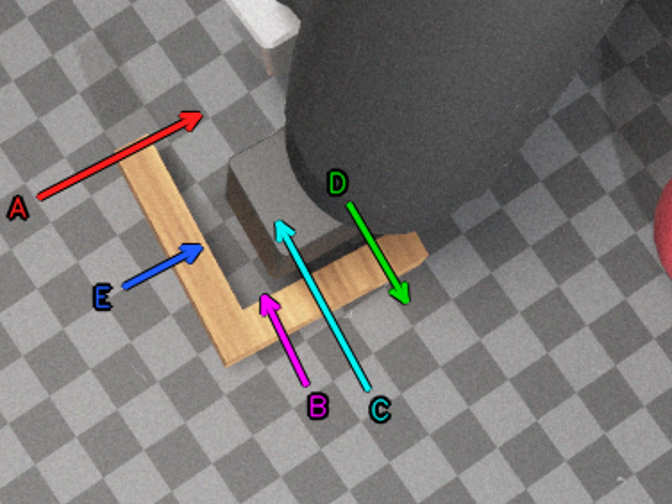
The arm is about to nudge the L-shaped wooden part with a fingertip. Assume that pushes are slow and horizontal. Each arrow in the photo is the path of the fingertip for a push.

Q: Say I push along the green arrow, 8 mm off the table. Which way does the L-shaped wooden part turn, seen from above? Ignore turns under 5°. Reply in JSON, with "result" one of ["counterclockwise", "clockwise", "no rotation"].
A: {"result": "clockwise"}
